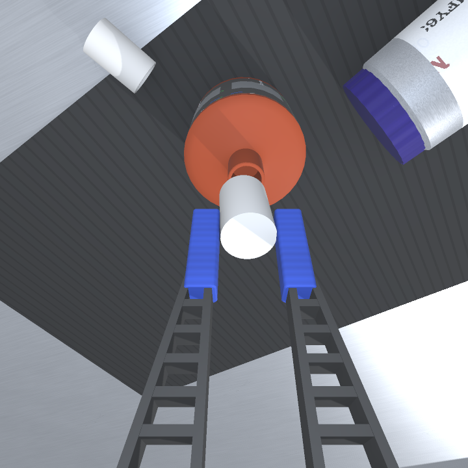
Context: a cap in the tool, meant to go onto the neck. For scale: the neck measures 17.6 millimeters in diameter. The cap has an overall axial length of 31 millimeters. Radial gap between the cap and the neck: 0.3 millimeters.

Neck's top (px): x=246, y=180
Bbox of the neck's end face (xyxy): [227, 162, 264, 196]
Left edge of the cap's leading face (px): x=219, y=198
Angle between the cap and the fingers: 12.3 degrees
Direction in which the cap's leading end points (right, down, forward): [-0.05, -0.57, 0.82]
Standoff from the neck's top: 12 mm
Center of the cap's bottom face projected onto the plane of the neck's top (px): x=242, y=184
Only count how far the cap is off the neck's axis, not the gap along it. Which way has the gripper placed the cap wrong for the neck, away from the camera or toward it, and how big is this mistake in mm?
Away from the camera, 2 mm.
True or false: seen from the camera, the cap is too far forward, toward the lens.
False
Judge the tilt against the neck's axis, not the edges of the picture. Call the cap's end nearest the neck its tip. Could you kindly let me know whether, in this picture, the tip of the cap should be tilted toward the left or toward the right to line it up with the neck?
The tip should be tilted toward the right.
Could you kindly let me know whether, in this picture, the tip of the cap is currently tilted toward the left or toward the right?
The tip is tilted toward the left.
